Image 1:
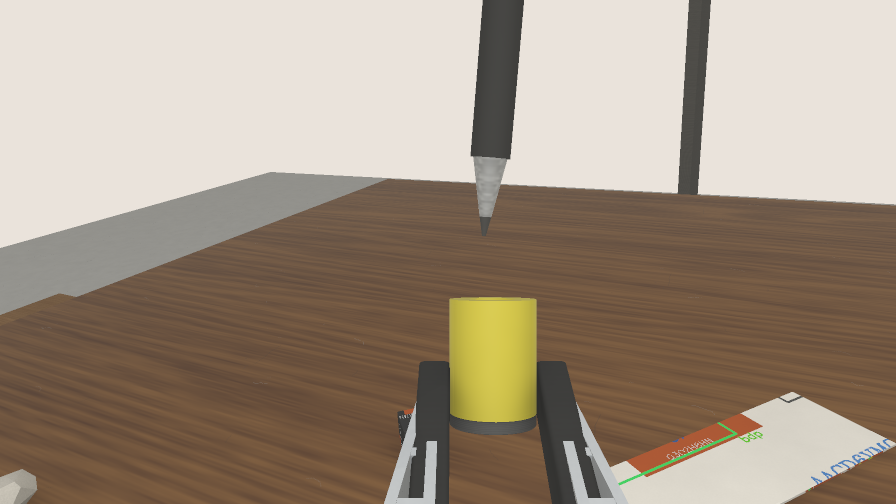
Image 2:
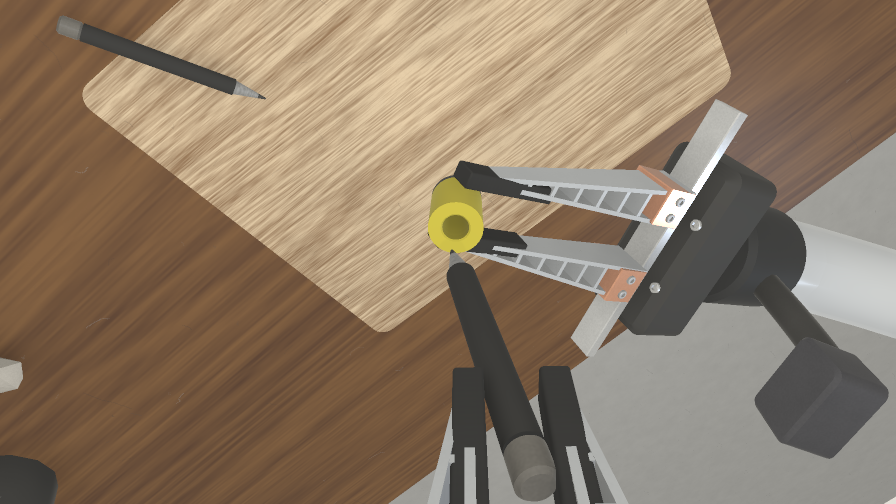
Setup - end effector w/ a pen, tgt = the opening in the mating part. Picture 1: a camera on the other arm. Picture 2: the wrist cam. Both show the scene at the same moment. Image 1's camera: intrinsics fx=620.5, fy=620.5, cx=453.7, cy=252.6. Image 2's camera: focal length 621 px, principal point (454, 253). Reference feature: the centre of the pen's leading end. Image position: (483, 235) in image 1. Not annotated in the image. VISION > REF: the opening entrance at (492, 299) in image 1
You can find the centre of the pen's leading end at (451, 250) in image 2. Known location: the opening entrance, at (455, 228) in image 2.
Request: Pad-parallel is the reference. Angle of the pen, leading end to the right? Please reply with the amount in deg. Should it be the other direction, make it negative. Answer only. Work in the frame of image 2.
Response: -10
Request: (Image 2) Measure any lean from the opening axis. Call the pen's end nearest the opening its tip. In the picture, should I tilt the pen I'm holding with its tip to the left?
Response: No
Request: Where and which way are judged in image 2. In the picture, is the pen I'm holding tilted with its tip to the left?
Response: Yes
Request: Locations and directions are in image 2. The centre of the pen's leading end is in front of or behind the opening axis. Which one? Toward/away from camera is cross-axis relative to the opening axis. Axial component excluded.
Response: behind
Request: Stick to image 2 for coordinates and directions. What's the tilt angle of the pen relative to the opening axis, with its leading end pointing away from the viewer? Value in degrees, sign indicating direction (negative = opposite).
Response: +1
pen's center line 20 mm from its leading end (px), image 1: (491, 142)
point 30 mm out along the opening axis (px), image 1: (492, 159)
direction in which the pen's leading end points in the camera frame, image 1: [-0.08, 0.99, 0.13]
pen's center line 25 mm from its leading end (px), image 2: (465, 289)
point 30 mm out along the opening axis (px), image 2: (454, 270)
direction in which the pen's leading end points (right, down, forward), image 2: [-0.16, -0.43, 0.89]
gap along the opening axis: 13.6 mm
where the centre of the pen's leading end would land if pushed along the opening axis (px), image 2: (452, 232)
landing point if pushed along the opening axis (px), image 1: (483, 298)
